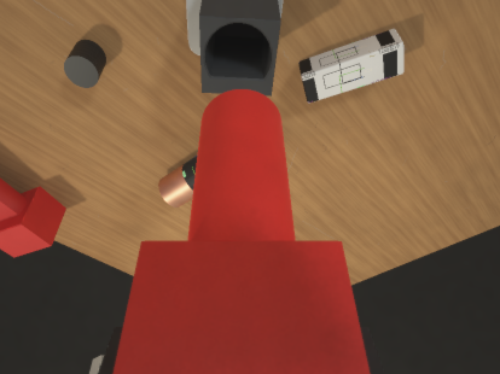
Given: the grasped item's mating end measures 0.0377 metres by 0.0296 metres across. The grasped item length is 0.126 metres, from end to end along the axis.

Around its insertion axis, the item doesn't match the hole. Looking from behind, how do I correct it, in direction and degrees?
Clockwise by 3°
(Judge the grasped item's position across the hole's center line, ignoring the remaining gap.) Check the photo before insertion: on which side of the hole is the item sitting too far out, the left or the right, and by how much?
The right, 2 mm
